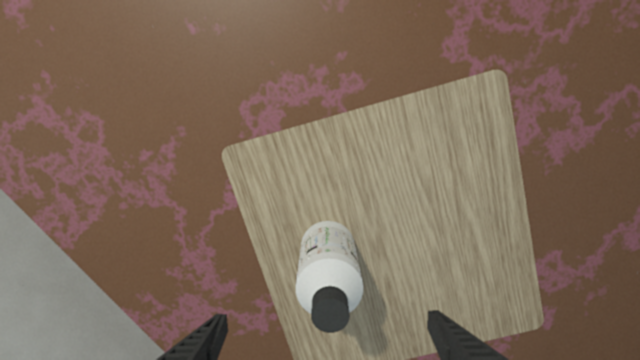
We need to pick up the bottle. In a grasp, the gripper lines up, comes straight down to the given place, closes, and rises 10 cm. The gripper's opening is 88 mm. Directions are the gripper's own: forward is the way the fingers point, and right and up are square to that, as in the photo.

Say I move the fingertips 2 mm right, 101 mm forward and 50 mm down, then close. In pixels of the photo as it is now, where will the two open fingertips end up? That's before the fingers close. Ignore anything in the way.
(270, 295) and (388, 293)

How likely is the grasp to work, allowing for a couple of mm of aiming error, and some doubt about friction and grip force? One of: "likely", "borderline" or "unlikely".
borderline

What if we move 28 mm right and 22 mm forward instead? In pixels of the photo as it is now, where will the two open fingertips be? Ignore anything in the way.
(294, 293) and (470, 290)

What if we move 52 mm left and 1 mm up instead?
(111, 322) and (309, 319)
